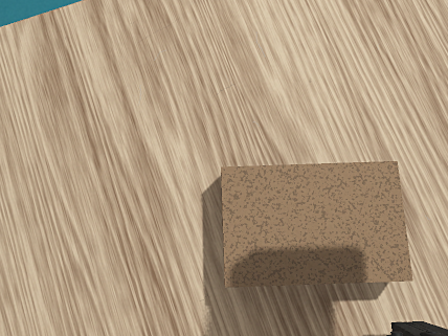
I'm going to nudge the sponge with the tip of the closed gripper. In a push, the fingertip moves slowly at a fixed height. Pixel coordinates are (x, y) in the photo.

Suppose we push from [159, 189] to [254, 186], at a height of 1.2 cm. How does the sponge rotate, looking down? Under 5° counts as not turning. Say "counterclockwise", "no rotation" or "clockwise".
clockwise
